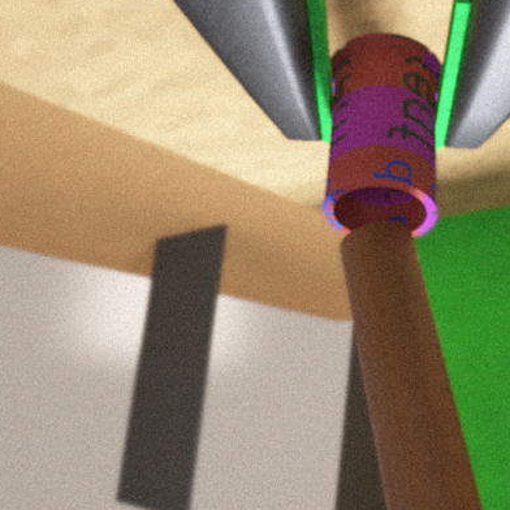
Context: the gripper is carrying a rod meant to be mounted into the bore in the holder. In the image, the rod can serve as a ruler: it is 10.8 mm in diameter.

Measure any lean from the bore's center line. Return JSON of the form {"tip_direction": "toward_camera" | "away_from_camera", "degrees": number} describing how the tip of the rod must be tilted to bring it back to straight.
{"tip_direction": "toward_camera", "degrees": 3.2}

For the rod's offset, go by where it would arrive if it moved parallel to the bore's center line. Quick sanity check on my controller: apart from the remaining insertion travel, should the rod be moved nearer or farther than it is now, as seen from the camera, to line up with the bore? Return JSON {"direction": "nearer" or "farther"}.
{"direction": "nearer"}

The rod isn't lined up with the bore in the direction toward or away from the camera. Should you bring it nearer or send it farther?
Nearer

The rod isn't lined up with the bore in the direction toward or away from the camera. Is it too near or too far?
Too far

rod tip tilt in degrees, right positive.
-12.7

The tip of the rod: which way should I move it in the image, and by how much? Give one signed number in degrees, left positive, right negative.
-12.7°

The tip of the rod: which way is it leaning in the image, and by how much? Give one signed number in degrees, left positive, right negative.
12.7°
